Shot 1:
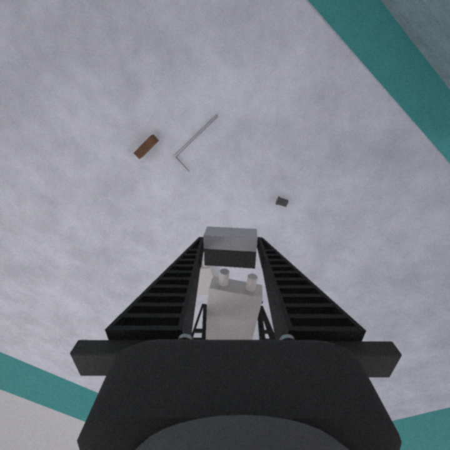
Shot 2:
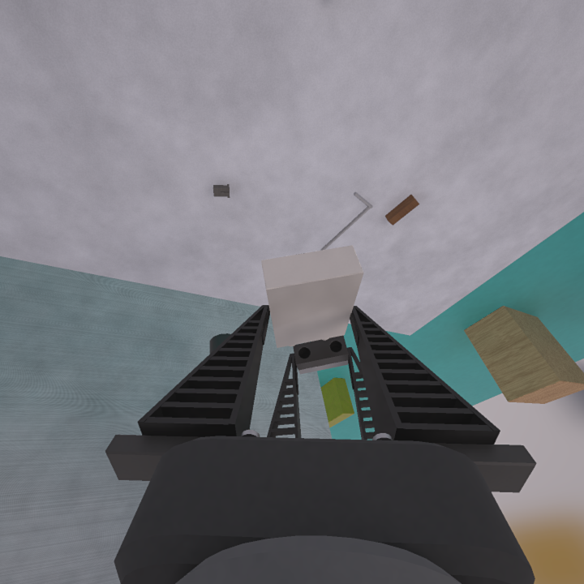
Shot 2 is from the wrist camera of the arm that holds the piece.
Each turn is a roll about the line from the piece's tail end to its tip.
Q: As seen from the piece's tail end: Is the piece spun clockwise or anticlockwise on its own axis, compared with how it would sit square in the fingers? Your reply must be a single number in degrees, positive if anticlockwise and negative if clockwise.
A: 12

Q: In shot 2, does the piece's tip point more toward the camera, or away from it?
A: away
